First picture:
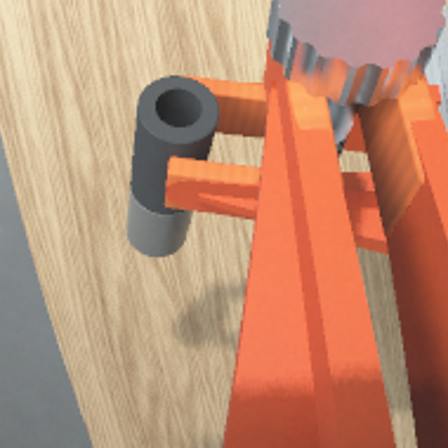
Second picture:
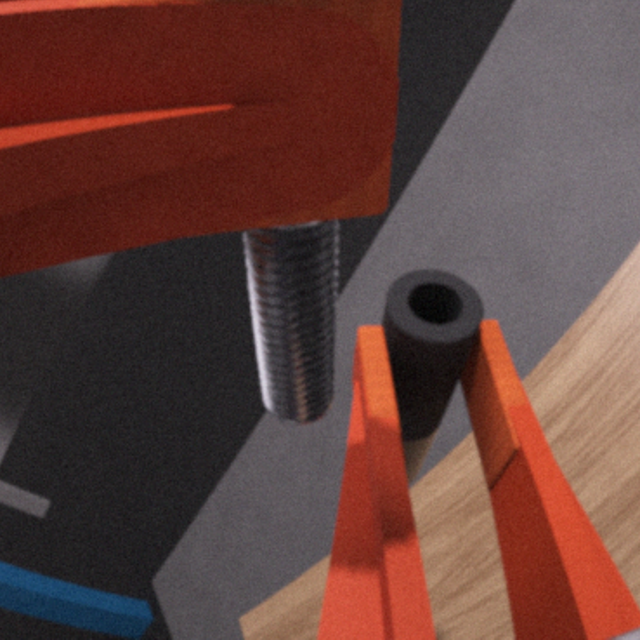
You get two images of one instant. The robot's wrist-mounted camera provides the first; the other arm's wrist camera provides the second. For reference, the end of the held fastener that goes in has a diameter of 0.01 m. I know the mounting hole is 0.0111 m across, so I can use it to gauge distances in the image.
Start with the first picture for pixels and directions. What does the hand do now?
Tilt the held fastener's tail end 4.4° right, pivoting on its leading end. Shift the held fastener 0.0305 m left and 0.0216 m away from the camera. Then push it straight in.
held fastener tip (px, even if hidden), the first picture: [294, 204]
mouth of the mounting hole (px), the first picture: [178, 107]
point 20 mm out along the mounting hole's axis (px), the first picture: [187, 56]
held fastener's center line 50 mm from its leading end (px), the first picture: [342, 58]
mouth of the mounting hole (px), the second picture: [435, 302]
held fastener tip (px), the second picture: [298, 398]
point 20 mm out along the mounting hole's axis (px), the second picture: [456, 222]
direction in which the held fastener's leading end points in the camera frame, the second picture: [0.00, 0.82, 0.57]
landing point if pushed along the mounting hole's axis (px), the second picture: [299, 430]
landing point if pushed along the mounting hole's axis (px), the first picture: [284, 224]
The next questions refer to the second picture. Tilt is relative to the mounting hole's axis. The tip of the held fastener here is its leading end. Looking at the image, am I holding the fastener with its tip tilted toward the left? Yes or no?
No
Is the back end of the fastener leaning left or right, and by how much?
Left, 2.3°
